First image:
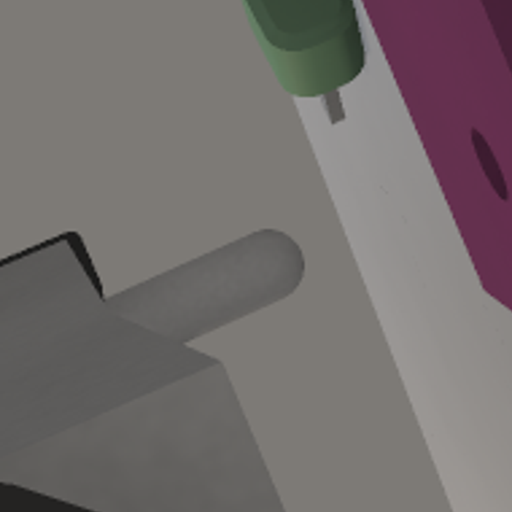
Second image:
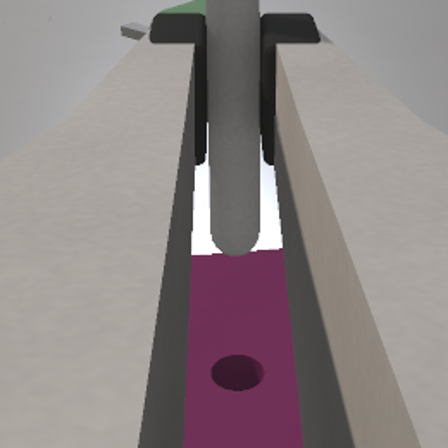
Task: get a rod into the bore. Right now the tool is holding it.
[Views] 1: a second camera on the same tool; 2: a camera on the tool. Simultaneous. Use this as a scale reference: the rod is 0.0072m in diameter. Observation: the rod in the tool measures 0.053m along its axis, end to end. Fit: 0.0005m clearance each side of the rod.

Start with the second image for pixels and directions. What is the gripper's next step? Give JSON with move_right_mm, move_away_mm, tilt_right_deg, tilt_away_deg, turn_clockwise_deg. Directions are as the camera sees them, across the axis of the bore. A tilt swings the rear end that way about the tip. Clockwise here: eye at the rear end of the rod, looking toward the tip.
{"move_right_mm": 0.1, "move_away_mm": 0.3, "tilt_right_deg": 0, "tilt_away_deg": 0, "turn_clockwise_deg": 0}
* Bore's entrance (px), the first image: [489, 164]
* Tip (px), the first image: [300, 251]
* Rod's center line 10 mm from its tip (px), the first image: [209, 292]
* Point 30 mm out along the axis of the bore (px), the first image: [219, 285]
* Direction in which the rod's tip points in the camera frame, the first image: [0.91, -0.40, 0.10]
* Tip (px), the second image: [235, 252]
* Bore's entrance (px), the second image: [237, 372]
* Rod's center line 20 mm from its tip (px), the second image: [233, 126]
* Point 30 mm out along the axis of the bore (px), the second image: [235, 197]
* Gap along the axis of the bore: 2.12 cm
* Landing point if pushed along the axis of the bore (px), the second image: [236, 373]
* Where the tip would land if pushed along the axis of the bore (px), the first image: [490, 165]
